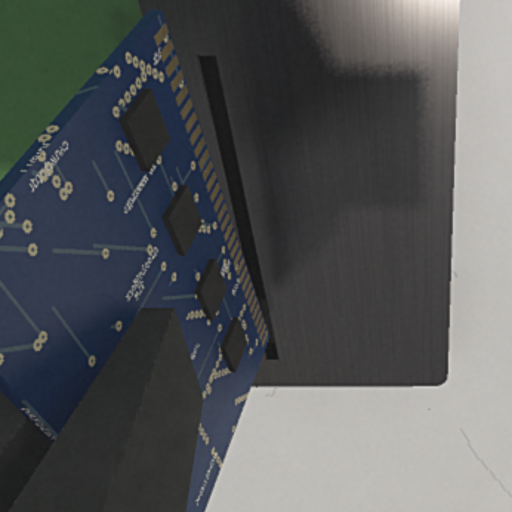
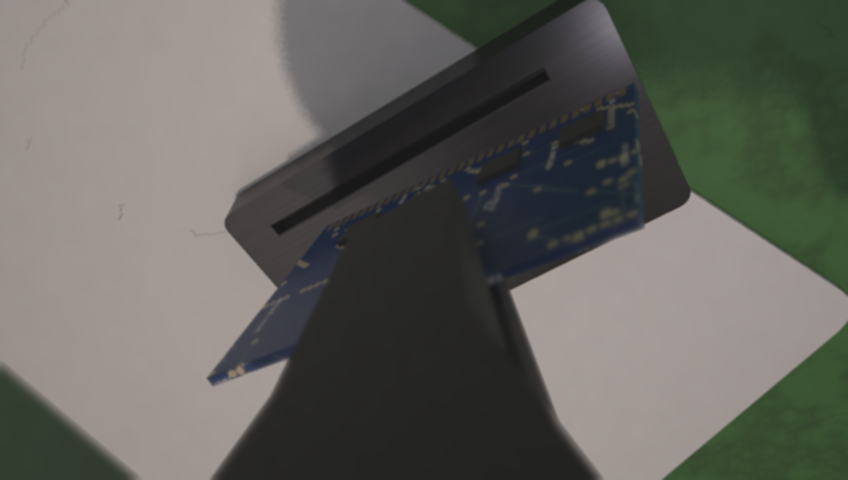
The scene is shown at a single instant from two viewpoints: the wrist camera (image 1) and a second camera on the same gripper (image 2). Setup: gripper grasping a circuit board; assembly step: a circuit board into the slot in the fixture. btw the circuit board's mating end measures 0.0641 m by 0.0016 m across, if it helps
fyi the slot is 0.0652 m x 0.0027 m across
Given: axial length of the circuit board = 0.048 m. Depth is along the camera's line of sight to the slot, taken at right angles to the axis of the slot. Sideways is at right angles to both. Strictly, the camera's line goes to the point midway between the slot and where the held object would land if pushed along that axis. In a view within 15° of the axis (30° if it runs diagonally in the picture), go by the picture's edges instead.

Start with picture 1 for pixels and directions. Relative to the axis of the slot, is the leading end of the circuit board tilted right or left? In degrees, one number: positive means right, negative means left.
1
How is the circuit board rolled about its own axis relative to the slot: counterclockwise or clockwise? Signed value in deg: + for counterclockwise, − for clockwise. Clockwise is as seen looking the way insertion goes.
0
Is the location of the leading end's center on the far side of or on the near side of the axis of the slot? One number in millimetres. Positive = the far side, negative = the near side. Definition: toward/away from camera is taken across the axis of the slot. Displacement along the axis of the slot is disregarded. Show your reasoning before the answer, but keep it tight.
Picture 1: leading end at (225, 213), slot at (245, 235)
Picture 2: leading end at (465, 165), slot at (401, 157)
Let g be the gap along the axis, d the offset away from picture 1's camera, and s the offset to the right in picture 1
s ≈ -4.5 mm
In picture 1 it looks -2.1 mm out along the axis: 0.56 g + 0.83 d + 0.03 s = -2.1
In picture 2 it looks 11.6 mm across the axis (right is positive): -1.0 d + 0.1 s = 11.6
Solving: g = 14.4 mm, d = -12.0 mm
So: -12.0
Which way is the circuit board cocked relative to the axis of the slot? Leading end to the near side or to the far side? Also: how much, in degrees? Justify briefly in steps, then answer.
If it were straight, the circuit board would be seen about 33° from end-on
It's seen about 47° from end-on
Its rear end leans 47 - 33 = 14° to the far side, so its leading end points to the near side
So: near side, 14°
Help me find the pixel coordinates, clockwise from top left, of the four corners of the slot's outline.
(198, 58), (214, 58), (278, 359), (266, 359)
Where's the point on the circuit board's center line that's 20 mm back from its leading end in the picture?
(179, 303)
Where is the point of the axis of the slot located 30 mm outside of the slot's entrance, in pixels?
(205, 332)
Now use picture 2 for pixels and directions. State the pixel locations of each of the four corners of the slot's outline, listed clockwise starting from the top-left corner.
(271, 226), (542, 69), (548, 80), (278, 235)
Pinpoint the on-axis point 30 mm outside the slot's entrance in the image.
(397, 231)
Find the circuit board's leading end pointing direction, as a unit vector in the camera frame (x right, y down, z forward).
[0.25, -0.48, 0.84]
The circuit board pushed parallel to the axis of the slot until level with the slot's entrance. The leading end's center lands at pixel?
(461, 135)
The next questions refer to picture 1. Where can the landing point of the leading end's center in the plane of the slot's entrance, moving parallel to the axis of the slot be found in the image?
(243, 173)
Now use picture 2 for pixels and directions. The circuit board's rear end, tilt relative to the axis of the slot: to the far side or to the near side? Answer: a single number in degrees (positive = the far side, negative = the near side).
-1
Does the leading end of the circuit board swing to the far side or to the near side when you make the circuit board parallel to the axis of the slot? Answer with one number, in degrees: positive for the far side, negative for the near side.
-1
